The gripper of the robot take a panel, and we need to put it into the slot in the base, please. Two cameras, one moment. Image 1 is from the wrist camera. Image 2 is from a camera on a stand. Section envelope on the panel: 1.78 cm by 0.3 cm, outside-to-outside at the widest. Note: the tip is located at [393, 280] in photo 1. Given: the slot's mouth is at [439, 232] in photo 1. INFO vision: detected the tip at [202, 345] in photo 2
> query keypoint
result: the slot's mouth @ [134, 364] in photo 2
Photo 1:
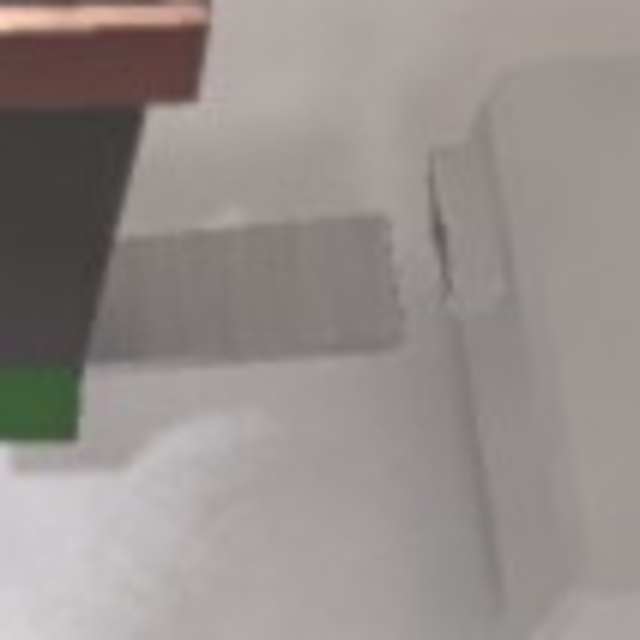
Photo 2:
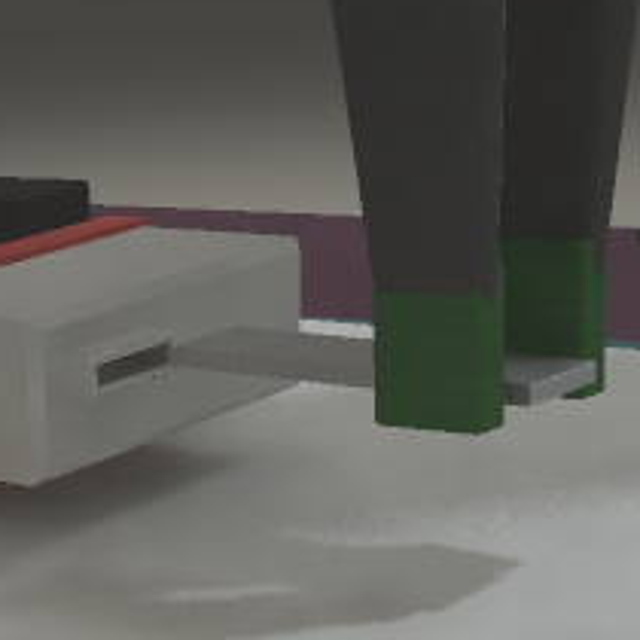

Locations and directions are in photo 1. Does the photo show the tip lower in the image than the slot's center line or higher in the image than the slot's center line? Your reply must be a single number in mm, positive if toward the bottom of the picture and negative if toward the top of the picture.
+5
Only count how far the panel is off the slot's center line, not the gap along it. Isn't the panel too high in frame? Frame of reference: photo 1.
No
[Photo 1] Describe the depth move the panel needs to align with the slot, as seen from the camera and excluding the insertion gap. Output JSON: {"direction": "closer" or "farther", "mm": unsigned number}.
{"direction": "farther", "mm": 6}
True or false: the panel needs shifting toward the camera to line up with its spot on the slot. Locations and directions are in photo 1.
False
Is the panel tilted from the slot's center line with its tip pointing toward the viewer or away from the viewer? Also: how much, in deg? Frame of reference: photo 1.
0 degrees
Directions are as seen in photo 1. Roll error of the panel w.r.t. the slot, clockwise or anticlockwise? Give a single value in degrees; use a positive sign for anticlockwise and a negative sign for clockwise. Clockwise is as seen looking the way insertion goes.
-2
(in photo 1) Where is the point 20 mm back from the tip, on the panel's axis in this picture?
[233, 295]
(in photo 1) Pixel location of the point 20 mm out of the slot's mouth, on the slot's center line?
[281, 247]
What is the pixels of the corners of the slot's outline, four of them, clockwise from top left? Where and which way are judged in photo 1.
[432, 163], [452, 285], [445, 302], [426, 181]
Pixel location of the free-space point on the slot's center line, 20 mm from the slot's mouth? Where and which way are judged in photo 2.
[244, 377]
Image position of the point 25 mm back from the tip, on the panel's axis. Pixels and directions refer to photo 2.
[345, 360]
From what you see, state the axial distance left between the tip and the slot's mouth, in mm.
7
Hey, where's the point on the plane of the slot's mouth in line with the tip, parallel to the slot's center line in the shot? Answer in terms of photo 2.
[164, 341]
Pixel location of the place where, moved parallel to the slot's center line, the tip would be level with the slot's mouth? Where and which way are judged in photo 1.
[451, 275]
